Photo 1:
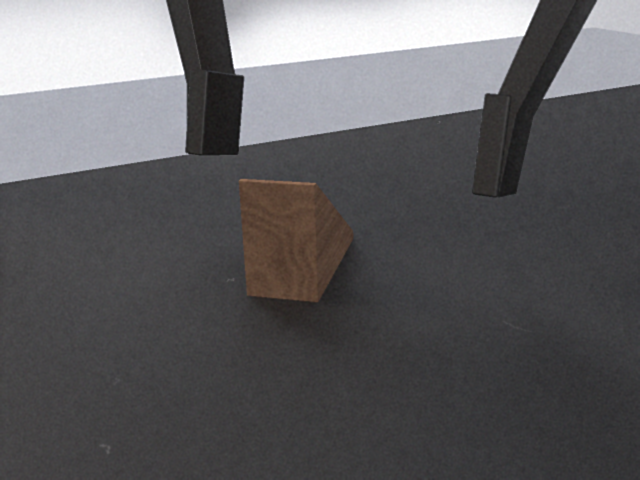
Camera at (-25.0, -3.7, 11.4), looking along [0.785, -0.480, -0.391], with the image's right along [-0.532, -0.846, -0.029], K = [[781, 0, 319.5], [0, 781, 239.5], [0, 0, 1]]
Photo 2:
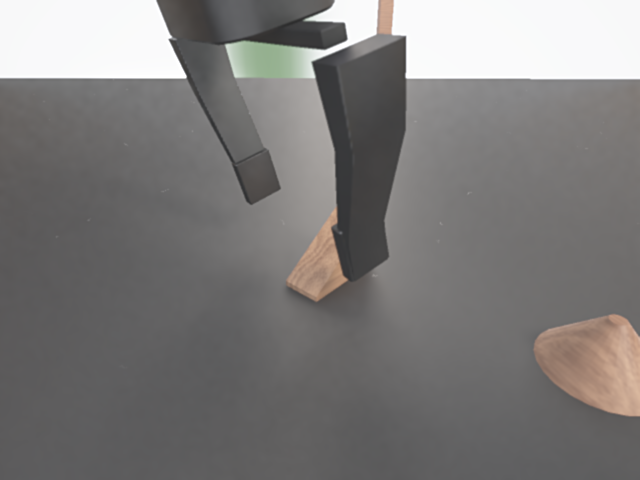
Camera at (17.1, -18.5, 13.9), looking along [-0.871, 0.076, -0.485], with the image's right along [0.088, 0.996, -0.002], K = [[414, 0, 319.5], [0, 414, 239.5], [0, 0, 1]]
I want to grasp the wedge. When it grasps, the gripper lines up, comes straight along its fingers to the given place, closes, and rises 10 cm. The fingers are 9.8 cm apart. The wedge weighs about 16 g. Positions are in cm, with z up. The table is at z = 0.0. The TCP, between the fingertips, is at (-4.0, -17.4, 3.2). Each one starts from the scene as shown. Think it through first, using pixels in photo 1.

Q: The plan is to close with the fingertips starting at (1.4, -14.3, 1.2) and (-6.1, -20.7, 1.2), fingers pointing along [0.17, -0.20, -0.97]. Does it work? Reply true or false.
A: Open fingertips: (196, 202) and (454, 225)
Their height above the table: 1.2 cm
Way in: clear.
The fingers overlap it by 0.8 cm from their tips.
Width at the pads: 2.3 cm
Once gripped, the pads press on it head-on.
Weight: about 16 g
Center of mass: (296, 237)
The pads can hold that.
Answer: true

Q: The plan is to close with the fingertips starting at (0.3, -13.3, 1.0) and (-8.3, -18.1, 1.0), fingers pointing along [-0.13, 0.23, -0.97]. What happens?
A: Open fingertips: (182, 220) and (436, 269)
Their height above the table: 1.0 cm
Way in: clear.
The fingers overlap it by 1.9 cm from their tips.
Width at the pads: 2.9 cm
Once gripped, the pads press on it head-on.
Weight: about 16 g
Center of mass: (296, 237)
The pads can hold that.
Answer: It's held firmly, and lifts cleanly.

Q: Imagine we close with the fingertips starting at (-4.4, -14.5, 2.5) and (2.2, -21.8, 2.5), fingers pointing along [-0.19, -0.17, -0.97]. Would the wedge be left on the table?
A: Open fingertips: (270, 211) and (346, 131)
Their height above the table: 2.5 cm
Way in: a finger hits the wedge at (241, 180).
Answer: Yes

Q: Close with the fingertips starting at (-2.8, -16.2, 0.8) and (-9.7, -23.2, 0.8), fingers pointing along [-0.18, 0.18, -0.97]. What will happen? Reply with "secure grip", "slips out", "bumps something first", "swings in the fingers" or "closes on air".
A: Open fingertips: (293, 235) and (583, 252)
Their height above the table: 0.8 cm
Way in: a finger hits the wedge at (267, 203).
Answer: bumps something first

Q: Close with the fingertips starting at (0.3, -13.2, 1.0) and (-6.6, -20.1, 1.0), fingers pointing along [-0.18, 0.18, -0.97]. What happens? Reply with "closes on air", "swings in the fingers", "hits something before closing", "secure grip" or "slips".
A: Open fingertips: (178, 220) and (450, 236)
Their height above the table: 1.0 cm
Way in: clear.
The fingers overlap it by 0.9 cm from their tips.
Width at the pads: 2.3 cm
Once gripped, the pads press on it head-on.
Weight: about 16 g
Center of mass: (296, 237)
The pads can hold that.
Answer: secure grip

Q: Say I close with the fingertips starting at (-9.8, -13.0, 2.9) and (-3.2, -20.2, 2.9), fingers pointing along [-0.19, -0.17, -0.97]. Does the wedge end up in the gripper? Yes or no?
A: Open fingertips: (318, 271) and (393, 158)
Their height above the table: 2.9 cm
Way in: clear.
The fingers overlap it by 1.2 cm from their tips.
They only catch its edge, so the first finger pushes it aside.
Answer: No

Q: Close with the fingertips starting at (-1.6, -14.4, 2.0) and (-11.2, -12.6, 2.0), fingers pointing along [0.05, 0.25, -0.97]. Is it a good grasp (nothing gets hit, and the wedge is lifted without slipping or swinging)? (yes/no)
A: Open fingertips: (229, 204) and (337, 332)
Their height above the table: 2.0 cm
Way in: clear.
The fingers overlap it by 2.2 cm from their tips.
They meet a corner or a slope.
That's too steep for friction to hold.
Answer: no
